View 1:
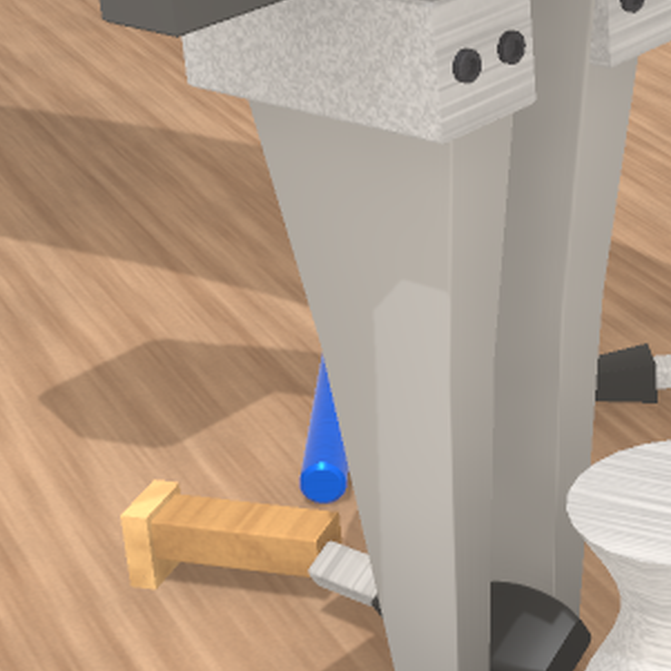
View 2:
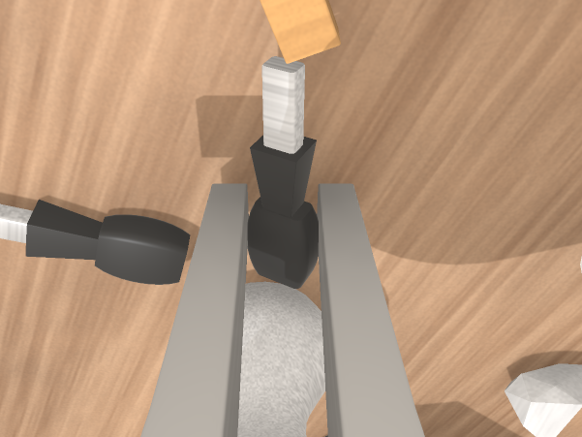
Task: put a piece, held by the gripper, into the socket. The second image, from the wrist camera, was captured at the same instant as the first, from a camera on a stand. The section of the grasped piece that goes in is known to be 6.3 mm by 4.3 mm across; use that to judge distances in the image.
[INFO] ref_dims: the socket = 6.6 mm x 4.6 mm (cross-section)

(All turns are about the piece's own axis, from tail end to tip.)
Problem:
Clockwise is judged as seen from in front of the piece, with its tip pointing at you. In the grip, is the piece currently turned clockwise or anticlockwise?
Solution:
Clockwise
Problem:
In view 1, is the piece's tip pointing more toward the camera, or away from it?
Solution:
Away
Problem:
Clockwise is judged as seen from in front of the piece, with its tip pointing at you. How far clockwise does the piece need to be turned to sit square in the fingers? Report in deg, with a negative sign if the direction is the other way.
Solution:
-29
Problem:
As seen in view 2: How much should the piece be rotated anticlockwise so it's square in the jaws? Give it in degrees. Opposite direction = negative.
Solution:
29
